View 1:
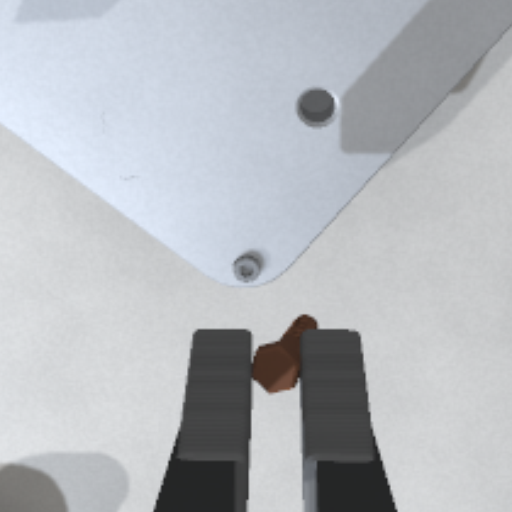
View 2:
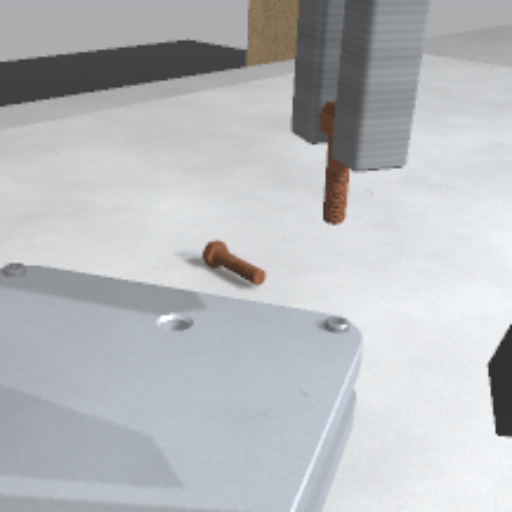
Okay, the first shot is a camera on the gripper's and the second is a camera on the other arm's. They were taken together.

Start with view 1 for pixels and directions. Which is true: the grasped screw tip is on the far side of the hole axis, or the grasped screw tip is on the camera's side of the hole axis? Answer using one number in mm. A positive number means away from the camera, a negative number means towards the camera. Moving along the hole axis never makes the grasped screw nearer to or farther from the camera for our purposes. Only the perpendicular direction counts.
28.3

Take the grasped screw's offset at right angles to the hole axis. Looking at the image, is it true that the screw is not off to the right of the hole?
Yes

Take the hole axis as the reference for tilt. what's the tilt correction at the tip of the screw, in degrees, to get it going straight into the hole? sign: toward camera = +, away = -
+11°

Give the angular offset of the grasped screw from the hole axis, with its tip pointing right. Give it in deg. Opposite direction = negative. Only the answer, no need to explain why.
13

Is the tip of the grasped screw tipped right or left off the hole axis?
Right
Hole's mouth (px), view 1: (317, 107)
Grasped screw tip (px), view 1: (305, 326)
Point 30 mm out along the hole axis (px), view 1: (329, 176)
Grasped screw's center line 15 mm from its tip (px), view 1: (282, 358)
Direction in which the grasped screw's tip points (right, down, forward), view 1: [0.24, -0.23, 0.94]
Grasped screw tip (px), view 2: (333, 218)
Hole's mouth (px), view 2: (174, 322)
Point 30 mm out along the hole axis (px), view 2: (171, 147)
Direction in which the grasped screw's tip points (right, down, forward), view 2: [0.02, 0.63, 0.78]
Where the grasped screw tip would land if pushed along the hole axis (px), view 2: (325, 305)
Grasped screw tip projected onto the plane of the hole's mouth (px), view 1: (301, 279)
